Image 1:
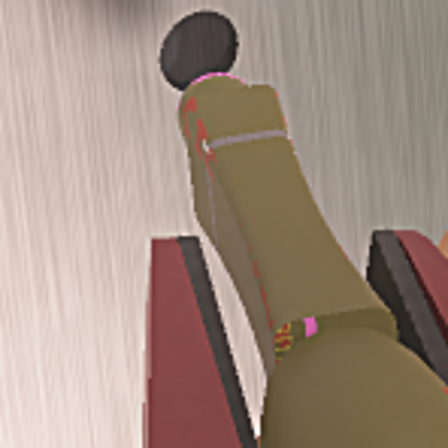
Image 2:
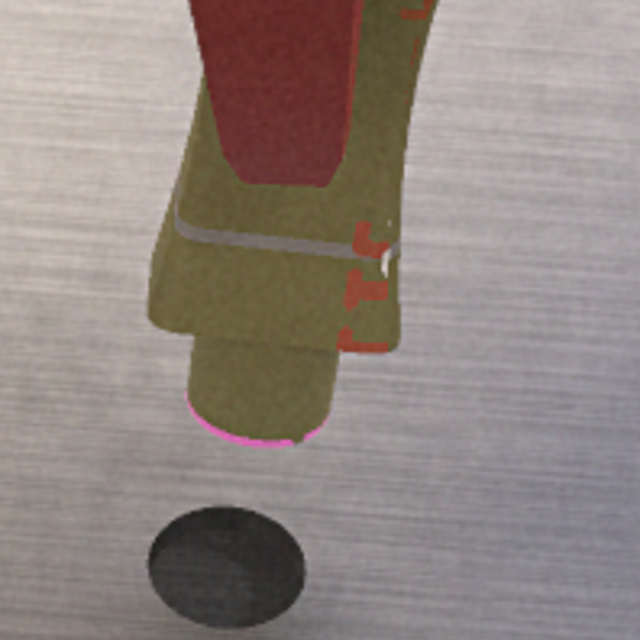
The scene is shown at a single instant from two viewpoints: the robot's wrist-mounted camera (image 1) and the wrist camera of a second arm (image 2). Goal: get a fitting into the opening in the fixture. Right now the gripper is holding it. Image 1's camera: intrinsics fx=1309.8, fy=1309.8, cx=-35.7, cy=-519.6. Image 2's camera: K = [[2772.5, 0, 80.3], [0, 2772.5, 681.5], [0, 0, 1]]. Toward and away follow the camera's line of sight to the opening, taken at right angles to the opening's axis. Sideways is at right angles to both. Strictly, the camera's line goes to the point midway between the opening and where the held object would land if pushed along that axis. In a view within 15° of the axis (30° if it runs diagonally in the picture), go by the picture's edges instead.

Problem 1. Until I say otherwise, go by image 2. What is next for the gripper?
Swing the fitting's tail end 12 degrees towards the camera, pivoting on its tip. Move the fitting 0.7 mm left and 3.1 mm towards the camera. Then push it straight in.
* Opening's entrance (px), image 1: [199, 51]
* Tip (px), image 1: [216, 109]
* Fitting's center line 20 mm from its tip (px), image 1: [280, 258]
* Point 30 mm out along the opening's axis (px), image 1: [363, 251]
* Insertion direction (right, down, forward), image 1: [-0.28, -0.13, 0.95]
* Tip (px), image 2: [257, 406]
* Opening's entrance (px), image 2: [226, 566]
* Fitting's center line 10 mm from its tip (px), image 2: [281, 250]
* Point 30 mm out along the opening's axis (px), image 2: [270, 169]
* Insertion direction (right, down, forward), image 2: [-0.03, 0.60, 0.80]
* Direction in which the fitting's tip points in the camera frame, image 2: [-0.08, 0.75, 0.66]
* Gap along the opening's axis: 10.1 mm
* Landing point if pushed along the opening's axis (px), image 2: [243, 526]
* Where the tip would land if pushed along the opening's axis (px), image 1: [171, 52]
